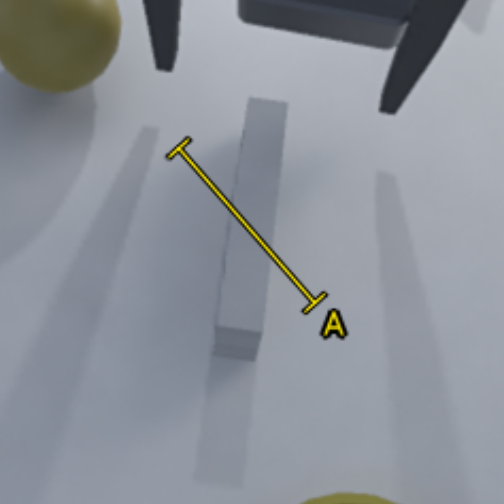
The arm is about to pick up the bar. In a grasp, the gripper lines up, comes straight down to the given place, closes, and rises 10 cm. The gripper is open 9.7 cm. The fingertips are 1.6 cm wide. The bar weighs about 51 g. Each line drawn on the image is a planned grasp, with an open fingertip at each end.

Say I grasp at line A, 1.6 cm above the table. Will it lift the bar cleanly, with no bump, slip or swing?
Yes
